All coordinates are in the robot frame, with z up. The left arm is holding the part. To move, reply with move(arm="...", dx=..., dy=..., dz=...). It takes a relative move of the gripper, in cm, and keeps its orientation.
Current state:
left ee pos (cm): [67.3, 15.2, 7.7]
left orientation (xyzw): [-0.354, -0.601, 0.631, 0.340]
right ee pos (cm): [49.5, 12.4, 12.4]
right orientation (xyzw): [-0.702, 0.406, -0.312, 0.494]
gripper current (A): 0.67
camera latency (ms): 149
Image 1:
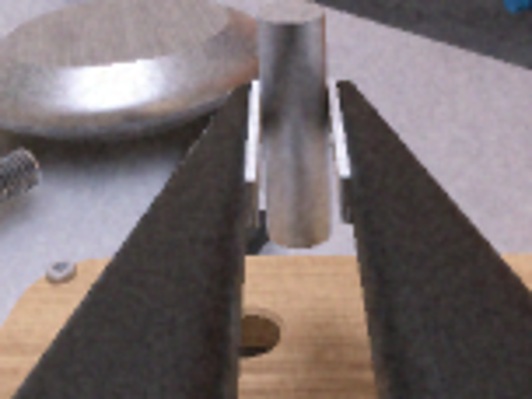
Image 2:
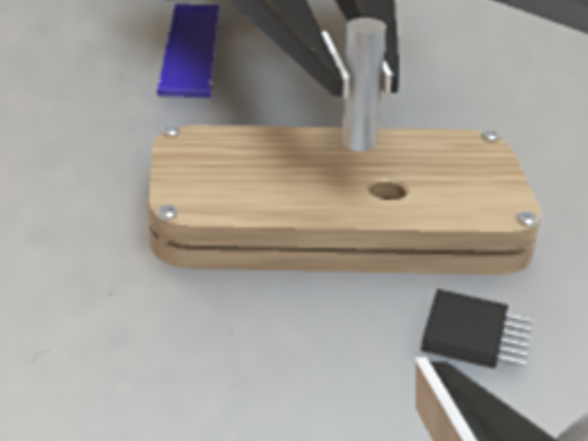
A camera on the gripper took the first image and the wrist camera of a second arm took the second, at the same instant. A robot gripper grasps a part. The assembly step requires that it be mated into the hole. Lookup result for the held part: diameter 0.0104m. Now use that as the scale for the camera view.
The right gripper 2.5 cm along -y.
move(arm="right", dx=0.0, dy=-2.5, dz=0.0)

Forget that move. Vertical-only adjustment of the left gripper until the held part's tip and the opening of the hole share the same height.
move(arm="left", dx=0.0, dy=0.0, dz=-1.7)
